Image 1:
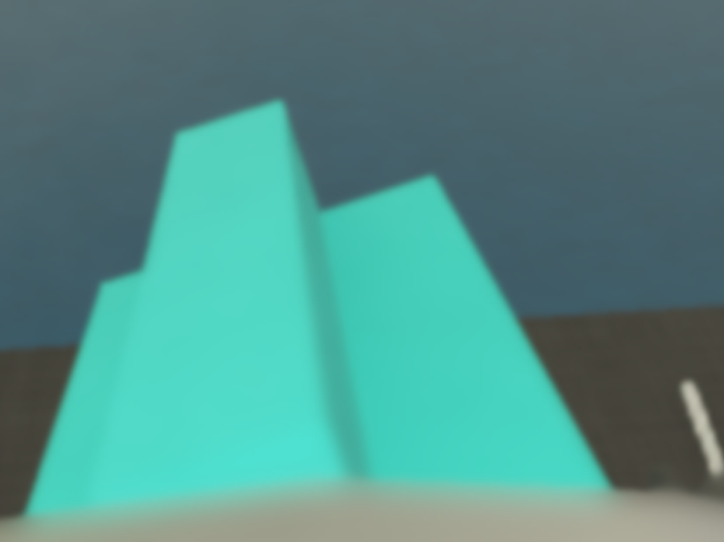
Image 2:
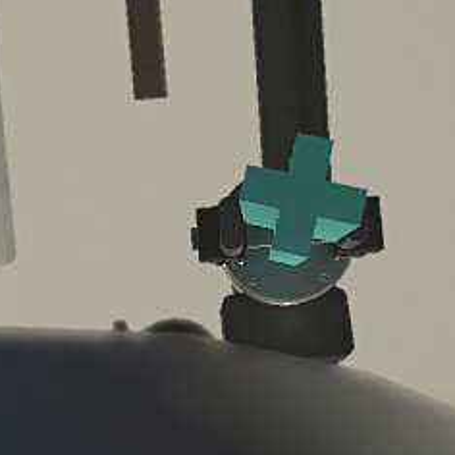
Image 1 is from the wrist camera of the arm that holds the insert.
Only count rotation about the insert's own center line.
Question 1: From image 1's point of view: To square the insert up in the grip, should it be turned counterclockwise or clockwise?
Clockwise
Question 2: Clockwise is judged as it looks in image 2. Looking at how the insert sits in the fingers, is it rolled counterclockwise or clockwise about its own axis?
Clockwise
